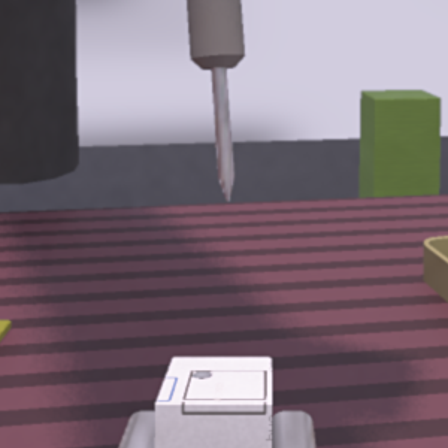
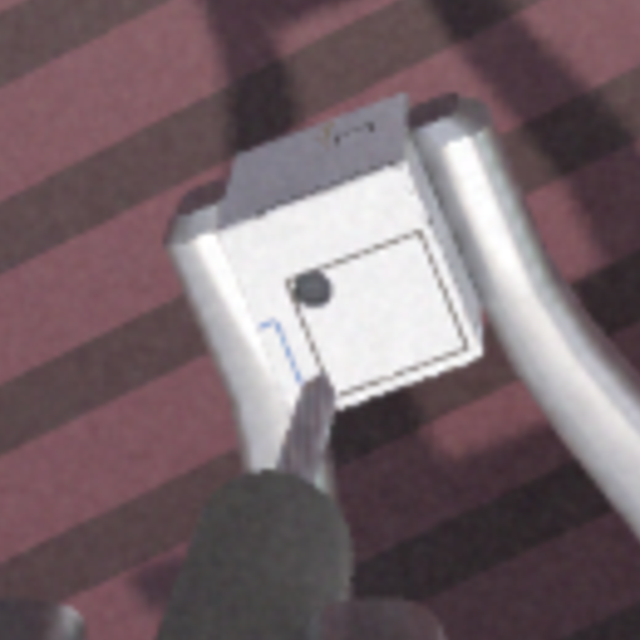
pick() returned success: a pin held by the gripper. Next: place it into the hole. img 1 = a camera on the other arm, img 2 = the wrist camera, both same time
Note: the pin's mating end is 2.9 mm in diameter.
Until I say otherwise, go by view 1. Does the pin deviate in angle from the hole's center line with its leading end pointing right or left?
Right

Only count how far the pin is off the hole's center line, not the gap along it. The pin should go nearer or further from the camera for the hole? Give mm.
Nearer, 3.5 mm.

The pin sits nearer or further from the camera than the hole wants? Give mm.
Further, 3.5 mm.

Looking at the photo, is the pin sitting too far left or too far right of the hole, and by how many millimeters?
Too far right, 4.3 mm

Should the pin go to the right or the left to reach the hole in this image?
The left

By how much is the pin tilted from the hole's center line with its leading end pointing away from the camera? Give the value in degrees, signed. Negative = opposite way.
-2
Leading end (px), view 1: [228, 201]
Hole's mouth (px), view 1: [202, 374]
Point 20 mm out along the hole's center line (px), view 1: [203, 255]
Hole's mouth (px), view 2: [313, 290]
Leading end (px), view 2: [324, 372]
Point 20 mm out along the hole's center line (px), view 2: [300, 388]
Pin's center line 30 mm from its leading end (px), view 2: [264, 580]
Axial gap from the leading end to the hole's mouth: 28.8 mm
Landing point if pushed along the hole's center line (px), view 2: [338, 234]
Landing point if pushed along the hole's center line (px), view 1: [227, 365]
